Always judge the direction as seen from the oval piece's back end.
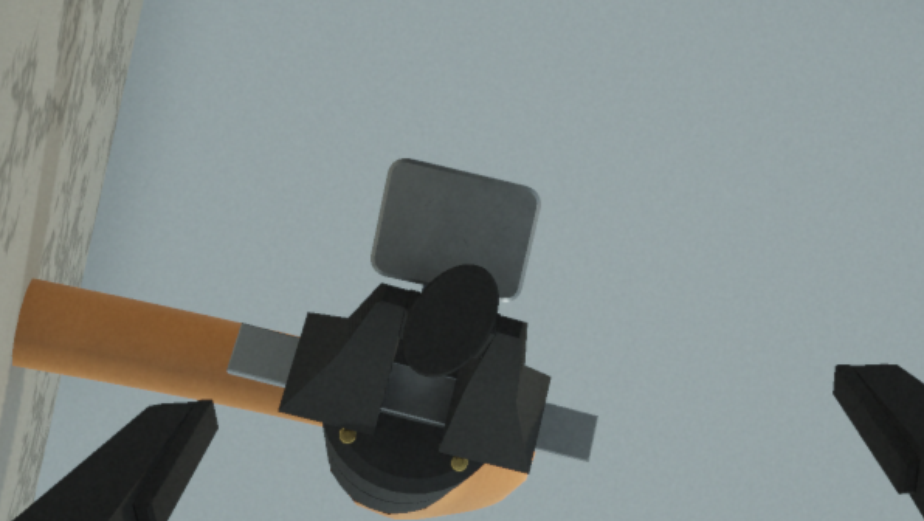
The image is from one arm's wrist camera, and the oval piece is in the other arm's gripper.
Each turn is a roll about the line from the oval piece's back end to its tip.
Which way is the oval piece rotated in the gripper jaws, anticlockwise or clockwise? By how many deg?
Anticlockwise, 18°
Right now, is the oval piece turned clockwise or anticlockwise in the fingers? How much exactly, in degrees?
Anticlockwise, 18°
